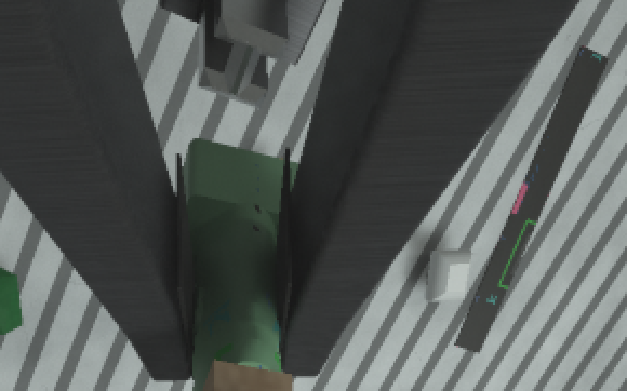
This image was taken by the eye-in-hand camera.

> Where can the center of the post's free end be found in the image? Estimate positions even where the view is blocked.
(241, 70)

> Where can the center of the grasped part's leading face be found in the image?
(233, 204)

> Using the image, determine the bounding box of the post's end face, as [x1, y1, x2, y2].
[212, 35, 272, 103]

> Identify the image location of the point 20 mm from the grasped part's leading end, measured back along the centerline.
(234, 287)

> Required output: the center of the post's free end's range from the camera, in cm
16.8 cm

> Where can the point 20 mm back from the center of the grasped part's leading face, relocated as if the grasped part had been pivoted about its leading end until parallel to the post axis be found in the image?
(234, 287)

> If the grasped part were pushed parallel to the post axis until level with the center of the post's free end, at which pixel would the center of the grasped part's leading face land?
(232, 120)

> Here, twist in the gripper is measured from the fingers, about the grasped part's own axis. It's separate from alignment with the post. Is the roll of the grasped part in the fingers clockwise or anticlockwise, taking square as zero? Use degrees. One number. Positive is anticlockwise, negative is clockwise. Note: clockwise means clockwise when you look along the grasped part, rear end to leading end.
-17

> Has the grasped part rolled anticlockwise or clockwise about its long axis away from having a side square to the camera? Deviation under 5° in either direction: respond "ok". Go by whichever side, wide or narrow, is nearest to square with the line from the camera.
clockwise

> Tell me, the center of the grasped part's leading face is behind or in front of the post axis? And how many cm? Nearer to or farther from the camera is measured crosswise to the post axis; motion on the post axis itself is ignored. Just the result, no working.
0.87 cm behind

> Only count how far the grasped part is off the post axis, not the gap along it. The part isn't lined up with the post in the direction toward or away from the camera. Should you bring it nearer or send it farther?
Nearer

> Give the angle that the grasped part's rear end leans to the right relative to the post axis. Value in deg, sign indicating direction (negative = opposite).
0

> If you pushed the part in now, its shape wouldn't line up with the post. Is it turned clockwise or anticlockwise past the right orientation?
It's turned anticlockwise past it.

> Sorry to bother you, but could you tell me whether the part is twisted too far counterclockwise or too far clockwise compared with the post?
Counterclockwise
